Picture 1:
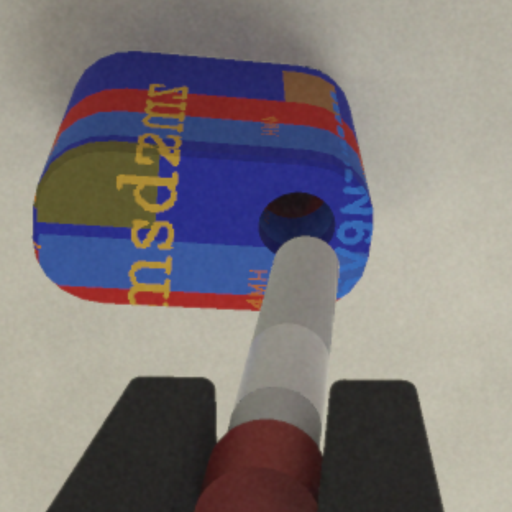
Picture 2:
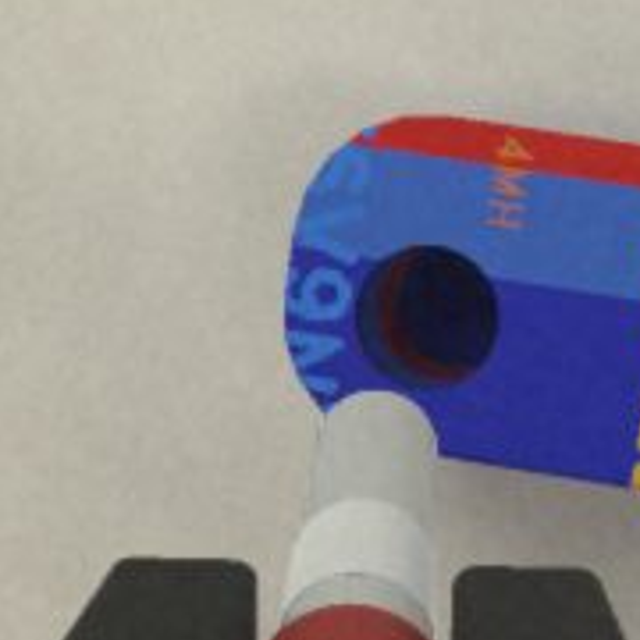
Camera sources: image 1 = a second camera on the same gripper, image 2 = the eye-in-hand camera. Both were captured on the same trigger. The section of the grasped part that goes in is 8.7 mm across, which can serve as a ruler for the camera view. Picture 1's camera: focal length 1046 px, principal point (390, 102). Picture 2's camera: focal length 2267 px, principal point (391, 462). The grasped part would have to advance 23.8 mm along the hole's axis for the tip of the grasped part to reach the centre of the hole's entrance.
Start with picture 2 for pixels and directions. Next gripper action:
Swing the grasped part's rear end 7° left and 10° toward the top of the picture, pivoting on its leading end. Shift the grasped part 7.9 mm toward the top of the picture. Then guide it straight in.
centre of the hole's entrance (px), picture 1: (296, 226)
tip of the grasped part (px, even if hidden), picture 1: (306, 264)
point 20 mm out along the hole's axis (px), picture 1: (303, 299)
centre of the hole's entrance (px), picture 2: (426, 317)
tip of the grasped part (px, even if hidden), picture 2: (376, 445)
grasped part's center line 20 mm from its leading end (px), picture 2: (367, 532)
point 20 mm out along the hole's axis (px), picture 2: (391, 332)
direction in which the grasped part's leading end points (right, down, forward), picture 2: [0.02, -0.29, 0.96]
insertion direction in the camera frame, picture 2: [0.14, -0.12, 0.98]
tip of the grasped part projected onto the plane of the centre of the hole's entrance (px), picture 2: (420, 414)
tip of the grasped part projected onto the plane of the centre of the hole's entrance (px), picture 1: (298, 180)
